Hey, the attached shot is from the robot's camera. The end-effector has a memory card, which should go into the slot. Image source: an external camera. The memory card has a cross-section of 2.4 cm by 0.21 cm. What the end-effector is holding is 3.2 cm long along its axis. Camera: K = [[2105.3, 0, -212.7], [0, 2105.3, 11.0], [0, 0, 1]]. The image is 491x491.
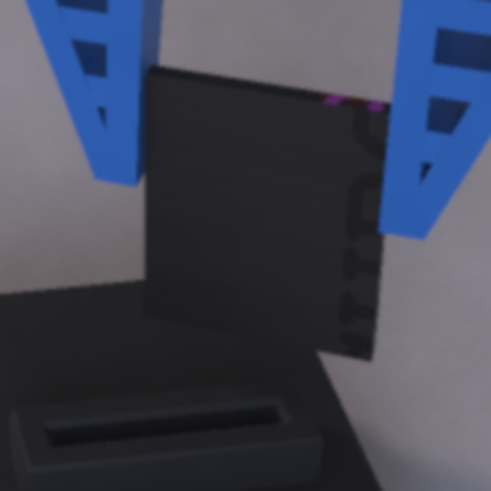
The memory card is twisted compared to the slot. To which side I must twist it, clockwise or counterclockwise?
Counterclockwise
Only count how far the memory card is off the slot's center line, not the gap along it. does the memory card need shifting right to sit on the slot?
no
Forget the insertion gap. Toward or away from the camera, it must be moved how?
Toward the camera
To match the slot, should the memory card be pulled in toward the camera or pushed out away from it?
Pulled in
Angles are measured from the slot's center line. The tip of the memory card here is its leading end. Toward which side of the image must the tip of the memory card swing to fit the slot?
Left
